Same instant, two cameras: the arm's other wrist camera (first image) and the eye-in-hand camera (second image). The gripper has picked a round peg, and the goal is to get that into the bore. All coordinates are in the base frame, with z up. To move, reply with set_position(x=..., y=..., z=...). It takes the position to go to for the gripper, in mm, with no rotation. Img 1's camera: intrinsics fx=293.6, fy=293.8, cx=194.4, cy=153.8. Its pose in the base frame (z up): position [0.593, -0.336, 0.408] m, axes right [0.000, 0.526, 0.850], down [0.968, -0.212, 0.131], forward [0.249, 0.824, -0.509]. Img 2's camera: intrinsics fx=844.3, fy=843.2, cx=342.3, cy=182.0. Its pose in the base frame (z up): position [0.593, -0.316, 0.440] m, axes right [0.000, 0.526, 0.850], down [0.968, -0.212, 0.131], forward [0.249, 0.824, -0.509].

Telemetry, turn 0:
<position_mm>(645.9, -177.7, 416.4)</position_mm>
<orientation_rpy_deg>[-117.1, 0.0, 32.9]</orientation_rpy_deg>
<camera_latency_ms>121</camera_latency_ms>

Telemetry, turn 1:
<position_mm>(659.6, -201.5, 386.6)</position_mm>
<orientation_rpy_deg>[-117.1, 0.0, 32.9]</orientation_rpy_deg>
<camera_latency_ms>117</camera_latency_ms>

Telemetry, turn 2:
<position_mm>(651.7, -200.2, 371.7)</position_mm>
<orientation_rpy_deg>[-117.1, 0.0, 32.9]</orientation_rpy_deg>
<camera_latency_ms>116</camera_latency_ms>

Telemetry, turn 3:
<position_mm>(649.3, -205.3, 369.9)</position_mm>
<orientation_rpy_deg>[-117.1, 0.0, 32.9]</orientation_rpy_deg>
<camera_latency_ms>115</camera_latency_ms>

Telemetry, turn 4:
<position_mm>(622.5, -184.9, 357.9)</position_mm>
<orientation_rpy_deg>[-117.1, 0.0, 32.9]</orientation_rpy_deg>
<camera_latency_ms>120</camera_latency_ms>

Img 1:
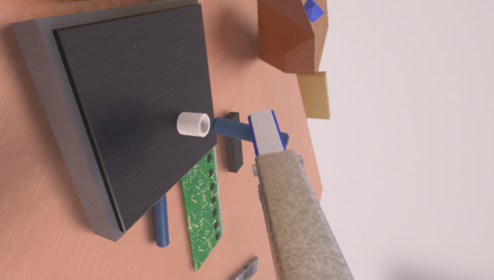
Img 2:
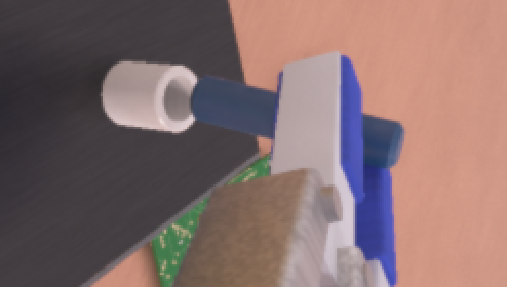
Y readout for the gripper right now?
-184.9 mm
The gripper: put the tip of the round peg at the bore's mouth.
set_position(x=624.0, y=-181.9, z=350.6)
